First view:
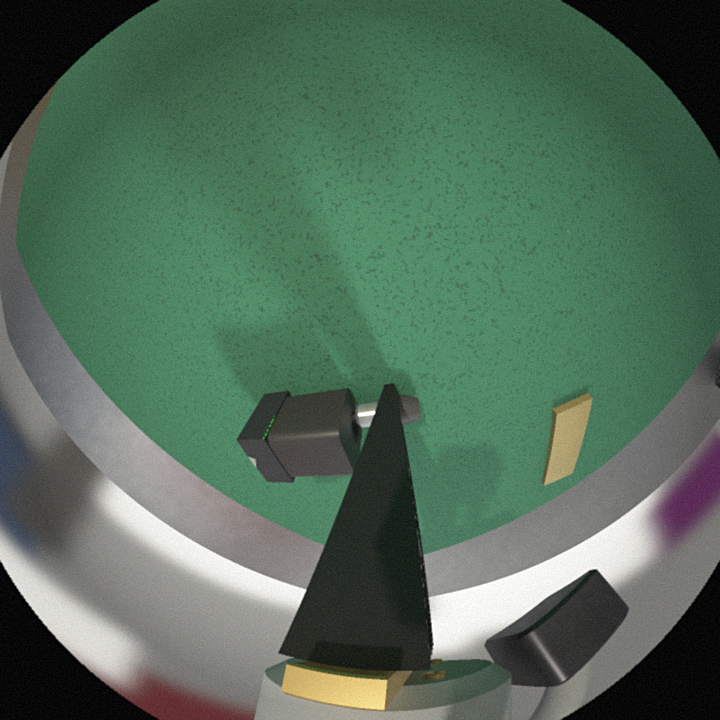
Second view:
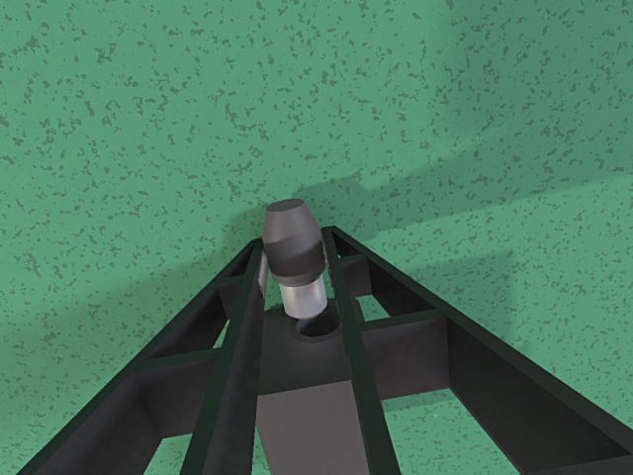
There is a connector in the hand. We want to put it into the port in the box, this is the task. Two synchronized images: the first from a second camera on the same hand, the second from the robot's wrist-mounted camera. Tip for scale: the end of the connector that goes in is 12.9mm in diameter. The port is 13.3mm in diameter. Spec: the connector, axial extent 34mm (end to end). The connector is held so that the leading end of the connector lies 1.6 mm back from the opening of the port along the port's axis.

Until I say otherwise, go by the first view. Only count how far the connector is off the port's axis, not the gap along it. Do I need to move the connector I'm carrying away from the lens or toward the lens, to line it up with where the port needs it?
I need to move it toward the lens.

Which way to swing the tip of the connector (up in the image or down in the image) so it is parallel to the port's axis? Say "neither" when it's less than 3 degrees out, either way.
neither

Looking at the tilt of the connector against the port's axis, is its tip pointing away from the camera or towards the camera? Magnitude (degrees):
0 degrees

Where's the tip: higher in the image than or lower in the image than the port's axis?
higher
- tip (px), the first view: [357, 416]
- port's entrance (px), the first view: [355, 426]
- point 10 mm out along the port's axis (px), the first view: [373, 424]
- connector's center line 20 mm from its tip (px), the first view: [393, 411]
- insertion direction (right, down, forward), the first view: [-0.97, 0.17, 0.19]
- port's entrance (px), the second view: [318, 322]
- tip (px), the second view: [307, 310]
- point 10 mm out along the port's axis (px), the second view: [312, 293]
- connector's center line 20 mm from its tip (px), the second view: [294, 251]
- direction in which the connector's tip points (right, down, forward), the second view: [0.17, 0.91, 0.37]
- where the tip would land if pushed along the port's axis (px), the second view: [308, 315]
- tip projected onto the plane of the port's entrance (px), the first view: [354, 416]
